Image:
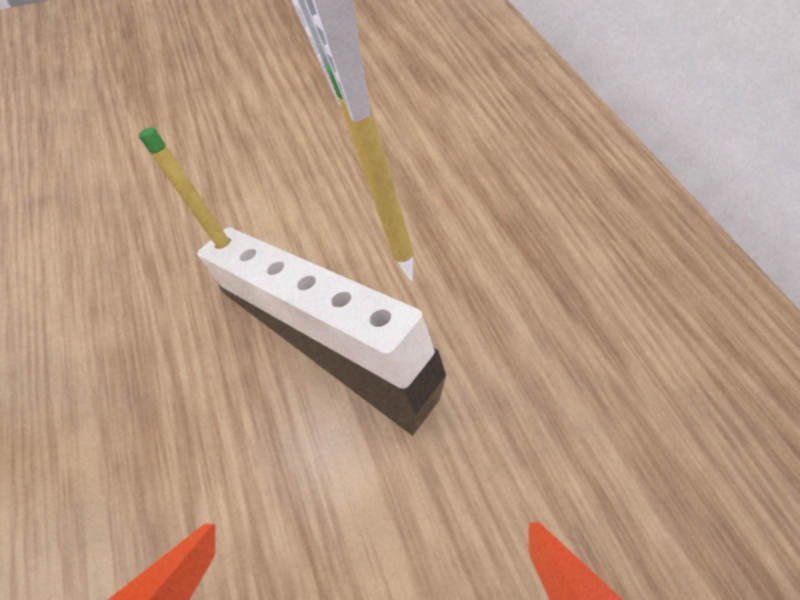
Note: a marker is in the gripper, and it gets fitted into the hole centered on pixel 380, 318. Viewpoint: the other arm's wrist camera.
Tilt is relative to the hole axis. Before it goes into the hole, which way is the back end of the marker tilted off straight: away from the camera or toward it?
The back end is tilted 6° toward the camera.

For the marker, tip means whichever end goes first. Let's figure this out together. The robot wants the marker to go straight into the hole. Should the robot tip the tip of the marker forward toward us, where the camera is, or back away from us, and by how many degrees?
Forward toward us, 6 degrees.

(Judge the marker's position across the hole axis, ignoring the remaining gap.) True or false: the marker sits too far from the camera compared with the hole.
True

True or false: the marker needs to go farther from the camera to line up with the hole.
False

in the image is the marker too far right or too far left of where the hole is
too far right
